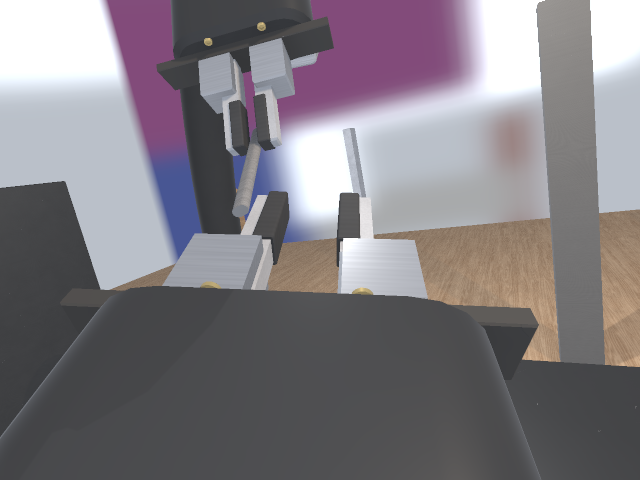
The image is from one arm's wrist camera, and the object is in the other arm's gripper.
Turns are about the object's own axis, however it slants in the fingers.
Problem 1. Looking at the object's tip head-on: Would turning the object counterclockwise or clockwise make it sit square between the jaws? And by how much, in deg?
clockwise, 18.5 degrees
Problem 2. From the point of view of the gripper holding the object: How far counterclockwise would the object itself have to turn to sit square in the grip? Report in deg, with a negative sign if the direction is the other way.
18.5
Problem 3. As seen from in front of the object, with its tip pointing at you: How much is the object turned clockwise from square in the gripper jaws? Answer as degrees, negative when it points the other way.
-18.5
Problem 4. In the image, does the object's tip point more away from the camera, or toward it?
toward
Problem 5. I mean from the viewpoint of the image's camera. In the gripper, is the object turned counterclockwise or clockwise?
counterclockwise
